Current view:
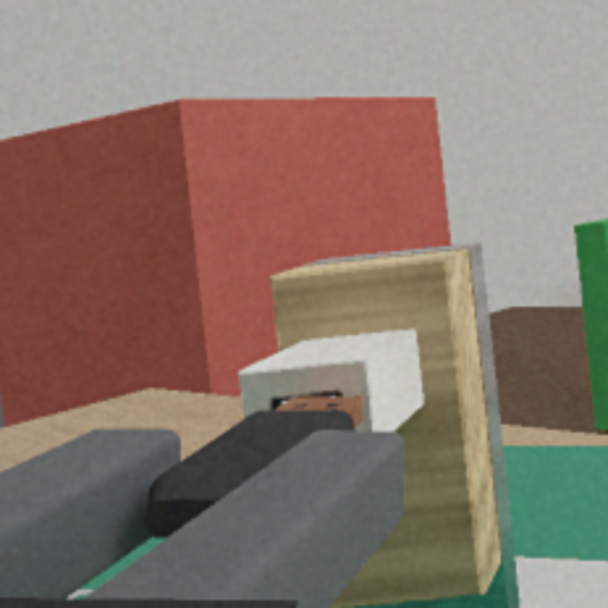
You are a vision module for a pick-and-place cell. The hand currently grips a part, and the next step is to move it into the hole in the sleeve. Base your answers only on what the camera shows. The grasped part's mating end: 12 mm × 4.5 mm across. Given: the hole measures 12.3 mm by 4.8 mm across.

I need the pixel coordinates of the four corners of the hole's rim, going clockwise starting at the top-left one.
(270, 399), (340, 391), (343, 419), (273, 426)
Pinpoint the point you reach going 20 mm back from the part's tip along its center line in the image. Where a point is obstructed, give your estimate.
(280, 448)
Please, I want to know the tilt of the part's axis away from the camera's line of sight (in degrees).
24.6
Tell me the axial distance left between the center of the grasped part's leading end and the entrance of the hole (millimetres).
1.8
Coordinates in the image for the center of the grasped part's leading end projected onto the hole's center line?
(302, 412)
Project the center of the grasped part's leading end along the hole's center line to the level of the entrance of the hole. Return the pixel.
(332, 406)
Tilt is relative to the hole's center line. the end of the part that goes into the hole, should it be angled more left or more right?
right
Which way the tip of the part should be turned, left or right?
It should be turned to the right.
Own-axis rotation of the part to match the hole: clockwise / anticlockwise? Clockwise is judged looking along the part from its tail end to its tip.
anticlockwise
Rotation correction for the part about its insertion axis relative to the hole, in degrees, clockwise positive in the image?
-6.5
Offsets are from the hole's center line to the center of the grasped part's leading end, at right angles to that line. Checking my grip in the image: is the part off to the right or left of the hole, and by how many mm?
Right, 4.5 mm
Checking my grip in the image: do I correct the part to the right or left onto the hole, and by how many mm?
Left, 4.5 mm
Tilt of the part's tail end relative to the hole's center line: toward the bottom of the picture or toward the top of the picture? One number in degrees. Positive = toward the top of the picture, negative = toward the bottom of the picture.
-0.2
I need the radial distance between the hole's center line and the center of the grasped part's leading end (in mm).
4.5
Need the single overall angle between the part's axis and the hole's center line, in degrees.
3.6
